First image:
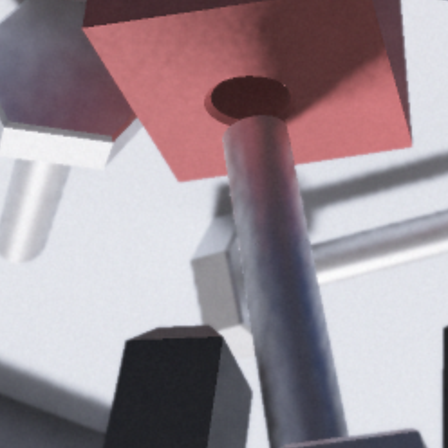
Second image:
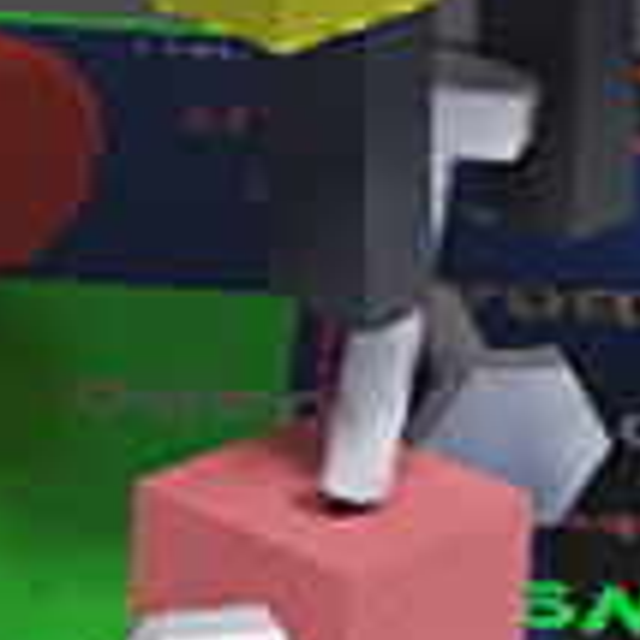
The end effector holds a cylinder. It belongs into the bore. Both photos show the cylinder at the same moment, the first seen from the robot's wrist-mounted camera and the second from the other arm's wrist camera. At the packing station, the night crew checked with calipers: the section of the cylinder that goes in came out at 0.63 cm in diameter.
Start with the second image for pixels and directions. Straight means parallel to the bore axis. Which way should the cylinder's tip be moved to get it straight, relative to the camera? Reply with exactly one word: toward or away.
away
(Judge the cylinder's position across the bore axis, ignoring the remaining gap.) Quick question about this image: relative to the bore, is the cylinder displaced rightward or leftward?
It's displaced rightward.
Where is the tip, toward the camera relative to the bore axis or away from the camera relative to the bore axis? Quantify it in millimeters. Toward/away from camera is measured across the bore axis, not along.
2 mm toward
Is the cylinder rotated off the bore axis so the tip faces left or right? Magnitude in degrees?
7° left
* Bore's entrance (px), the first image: x=250, y=103
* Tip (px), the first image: x=255, y=135
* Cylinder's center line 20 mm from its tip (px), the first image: x=288, y=320
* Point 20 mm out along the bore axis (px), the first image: x=243, y=293
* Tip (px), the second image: x=355, y=489
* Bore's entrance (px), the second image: x=333, y=497
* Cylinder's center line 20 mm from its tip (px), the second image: x=395, y=279
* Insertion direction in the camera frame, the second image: [-0.07, 0.96, 0.26]
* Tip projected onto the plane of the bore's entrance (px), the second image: x=354, y=508
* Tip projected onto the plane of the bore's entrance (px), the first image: x=255, y=119
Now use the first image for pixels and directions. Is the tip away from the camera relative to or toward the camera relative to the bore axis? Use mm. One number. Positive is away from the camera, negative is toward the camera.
3
